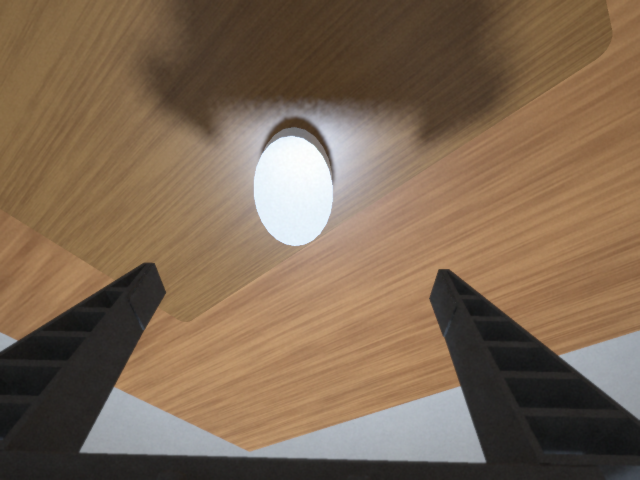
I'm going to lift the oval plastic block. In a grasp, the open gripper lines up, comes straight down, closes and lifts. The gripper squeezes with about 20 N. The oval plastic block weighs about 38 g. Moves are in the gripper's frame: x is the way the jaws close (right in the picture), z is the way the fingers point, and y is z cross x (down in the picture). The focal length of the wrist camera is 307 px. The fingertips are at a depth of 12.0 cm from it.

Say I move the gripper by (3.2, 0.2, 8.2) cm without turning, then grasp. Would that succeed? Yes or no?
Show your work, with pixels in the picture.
Open fingertips: (272, 190) and (447, 193)
Their height above the table: 0.9 cm
Way in: a finger hits the oval plastic block at (271, 206).
Answer: No

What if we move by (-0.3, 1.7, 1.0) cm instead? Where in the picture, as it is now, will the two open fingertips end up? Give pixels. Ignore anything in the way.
(174, 290) and (410, 295)

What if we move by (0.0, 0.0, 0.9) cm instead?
(170, 262) and (427, 268)
